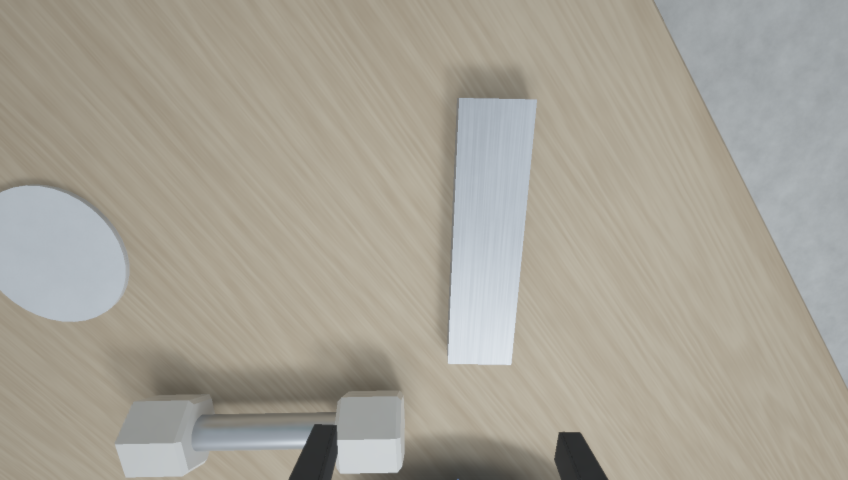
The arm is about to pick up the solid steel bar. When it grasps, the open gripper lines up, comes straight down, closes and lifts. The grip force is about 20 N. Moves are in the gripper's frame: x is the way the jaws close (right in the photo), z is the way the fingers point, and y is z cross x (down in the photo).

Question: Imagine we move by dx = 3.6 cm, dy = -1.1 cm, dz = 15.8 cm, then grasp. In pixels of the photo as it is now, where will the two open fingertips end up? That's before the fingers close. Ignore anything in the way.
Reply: (442, 239) and (543, 242)

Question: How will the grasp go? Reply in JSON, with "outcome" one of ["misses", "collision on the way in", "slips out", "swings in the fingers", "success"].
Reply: {"outcome": "success"}

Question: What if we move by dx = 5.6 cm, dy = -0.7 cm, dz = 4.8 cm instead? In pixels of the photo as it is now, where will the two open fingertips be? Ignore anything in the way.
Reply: (502, 337) and (663, 342)
